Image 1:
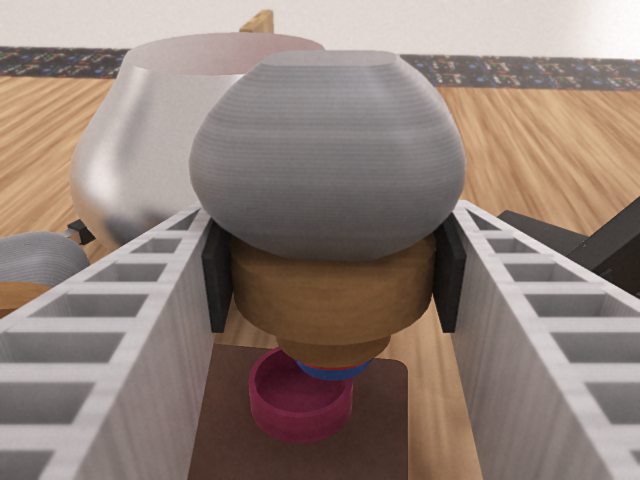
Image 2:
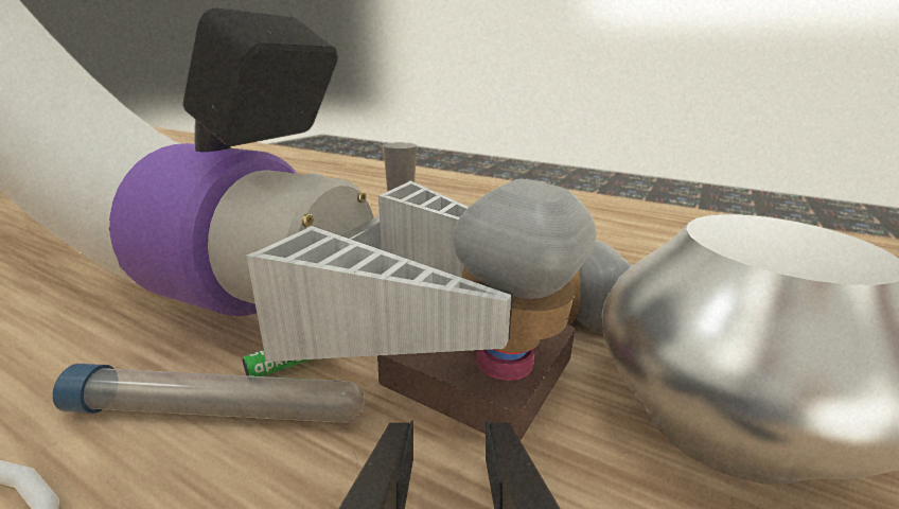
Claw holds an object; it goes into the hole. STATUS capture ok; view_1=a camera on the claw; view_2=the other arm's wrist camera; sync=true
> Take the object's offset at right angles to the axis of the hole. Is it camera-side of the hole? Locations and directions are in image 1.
No.

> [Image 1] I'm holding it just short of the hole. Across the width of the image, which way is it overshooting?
To the right.

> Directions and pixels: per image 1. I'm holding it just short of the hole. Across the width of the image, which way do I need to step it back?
To the left.

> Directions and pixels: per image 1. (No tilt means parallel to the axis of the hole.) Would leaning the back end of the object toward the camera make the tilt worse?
No

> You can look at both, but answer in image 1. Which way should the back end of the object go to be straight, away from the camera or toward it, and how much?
Toward the camera, 5 degrees.

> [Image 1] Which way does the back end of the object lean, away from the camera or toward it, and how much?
Away from the camera, 5 degrees.
